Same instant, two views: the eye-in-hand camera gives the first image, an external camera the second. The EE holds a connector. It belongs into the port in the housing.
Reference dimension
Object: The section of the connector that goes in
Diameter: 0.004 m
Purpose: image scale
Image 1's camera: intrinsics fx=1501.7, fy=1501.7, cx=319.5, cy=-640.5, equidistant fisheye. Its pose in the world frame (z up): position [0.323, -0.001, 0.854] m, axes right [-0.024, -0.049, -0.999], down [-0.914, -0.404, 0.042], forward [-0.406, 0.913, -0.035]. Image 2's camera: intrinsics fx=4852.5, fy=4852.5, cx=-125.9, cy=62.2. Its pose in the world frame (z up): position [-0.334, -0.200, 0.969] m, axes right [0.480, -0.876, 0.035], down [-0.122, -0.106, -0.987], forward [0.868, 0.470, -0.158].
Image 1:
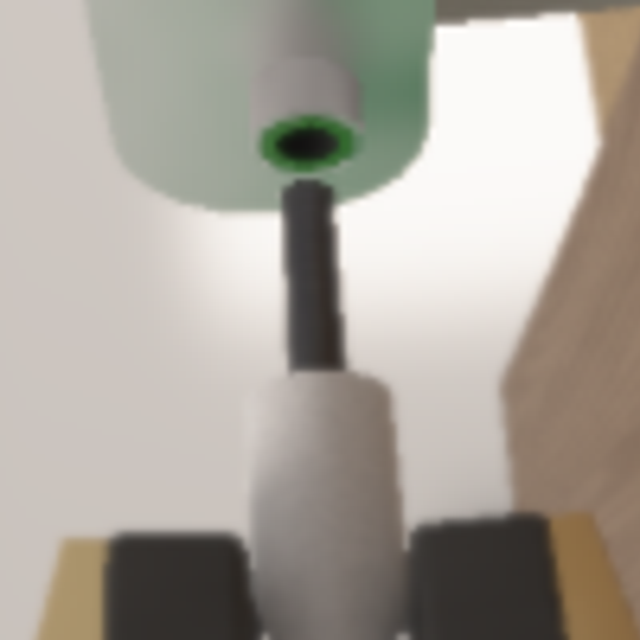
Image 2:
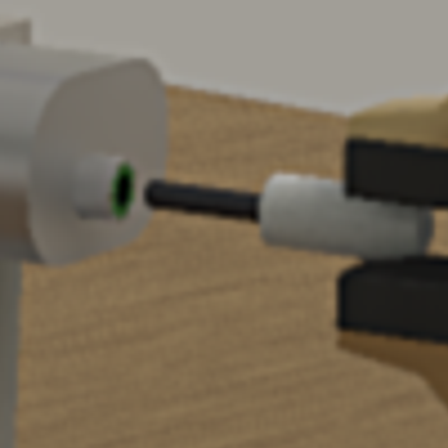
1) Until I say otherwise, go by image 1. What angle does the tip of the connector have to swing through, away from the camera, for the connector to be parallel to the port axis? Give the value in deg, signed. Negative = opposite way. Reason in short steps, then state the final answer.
Tip at (307, 188)
30 mm back along its center line: (329, 562)
If it were straight, that would be at (329, 562)
The difference has a component of 0.0 px towards the camera
At about 5.17 px/mm, that's 0.0 / 5.17 = 0.0 mm
Its rear end leans asin(0.0 / 30) = 0° that way
Final answer: 0
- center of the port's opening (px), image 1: (307, 144)
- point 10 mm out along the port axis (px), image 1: (313, 254)
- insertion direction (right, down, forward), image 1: [-0.05, -0.40, 0.91]
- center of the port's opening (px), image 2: (122, 190)
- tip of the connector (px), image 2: (147, 193)
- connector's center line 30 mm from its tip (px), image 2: (360, 221)
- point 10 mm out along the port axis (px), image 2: (192, 200)
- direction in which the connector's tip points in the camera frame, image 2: [-0.88, -0.11, 0.47]
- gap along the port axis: 3.8 mm
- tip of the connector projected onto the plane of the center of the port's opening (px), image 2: (121, 190)
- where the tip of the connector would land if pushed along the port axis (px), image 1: (305, 148)
